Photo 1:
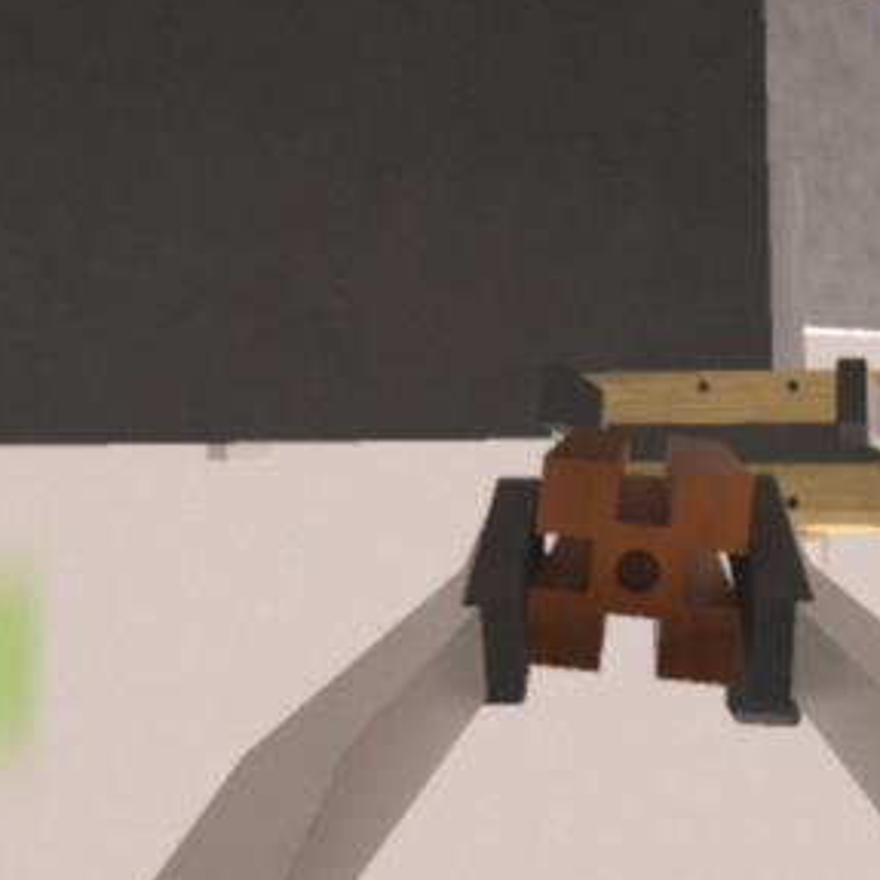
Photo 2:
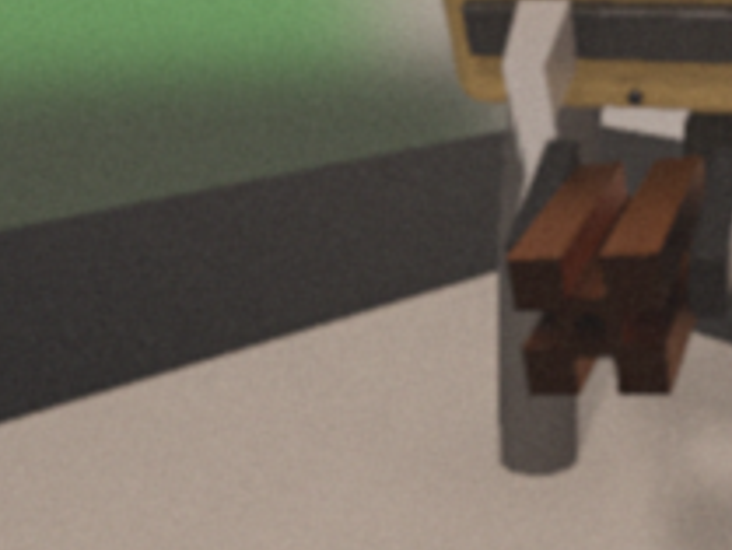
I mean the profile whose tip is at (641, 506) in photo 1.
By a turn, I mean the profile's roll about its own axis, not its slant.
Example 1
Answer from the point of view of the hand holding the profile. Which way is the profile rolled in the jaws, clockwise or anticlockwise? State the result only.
clockwise
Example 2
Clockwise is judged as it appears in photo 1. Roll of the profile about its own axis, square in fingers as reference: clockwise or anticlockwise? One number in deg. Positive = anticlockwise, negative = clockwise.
-7
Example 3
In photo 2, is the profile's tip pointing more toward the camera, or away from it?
toward
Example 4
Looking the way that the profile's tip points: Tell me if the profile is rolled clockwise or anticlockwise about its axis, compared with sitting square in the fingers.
clockwise
